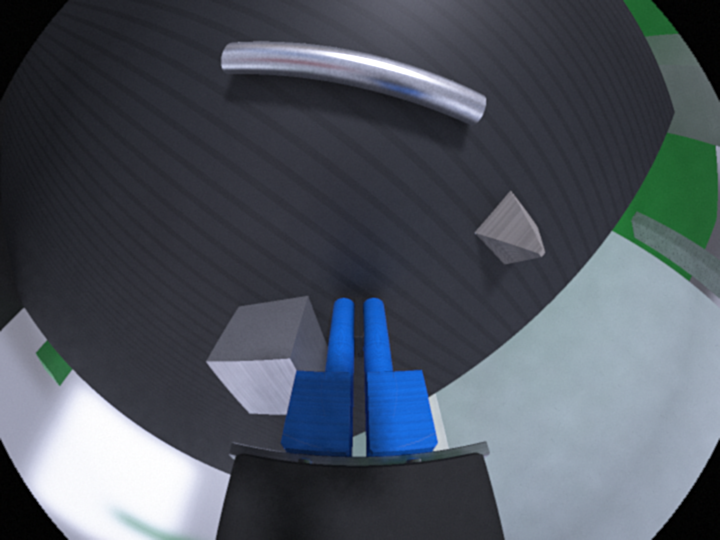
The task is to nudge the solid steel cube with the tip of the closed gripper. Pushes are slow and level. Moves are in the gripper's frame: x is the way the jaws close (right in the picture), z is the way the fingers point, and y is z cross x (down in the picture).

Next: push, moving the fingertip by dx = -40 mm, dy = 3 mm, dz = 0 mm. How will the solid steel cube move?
It slides, and turns counterclockwise by about 35° (seen from above).

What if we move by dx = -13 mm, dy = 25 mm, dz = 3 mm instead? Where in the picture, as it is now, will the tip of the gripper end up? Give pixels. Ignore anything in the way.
(340, 334)
